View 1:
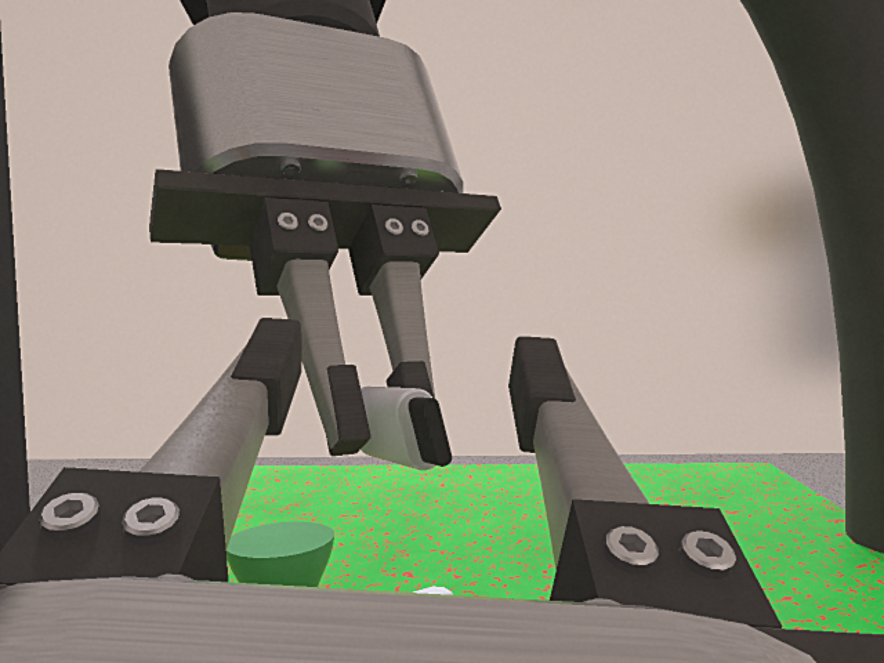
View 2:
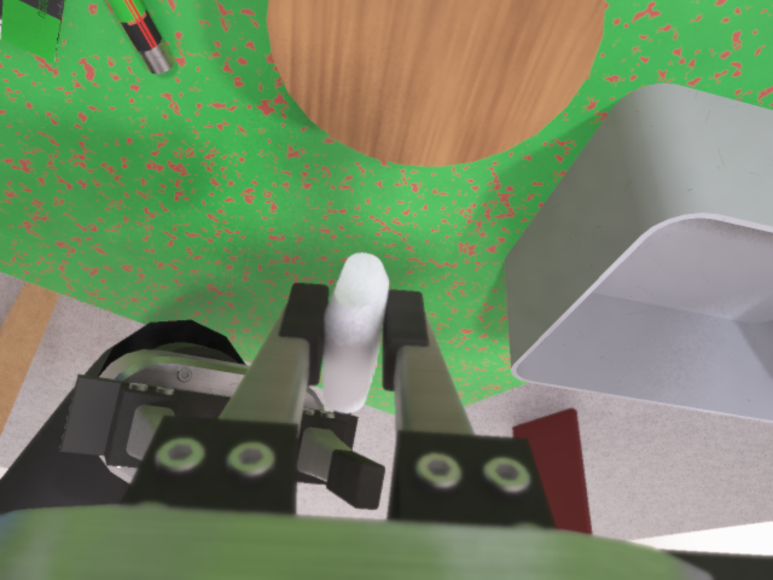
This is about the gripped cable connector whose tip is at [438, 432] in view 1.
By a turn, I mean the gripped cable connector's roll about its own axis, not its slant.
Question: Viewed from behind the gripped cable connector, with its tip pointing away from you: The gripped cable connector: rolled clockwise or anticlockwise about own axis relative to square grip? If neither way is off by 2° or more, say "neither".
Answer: Clockwise

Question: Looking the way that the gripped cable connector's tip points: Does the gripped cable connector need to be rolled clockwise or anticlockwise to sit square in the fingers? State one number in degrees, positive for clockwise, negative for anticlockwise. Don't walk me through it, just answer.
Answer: -13
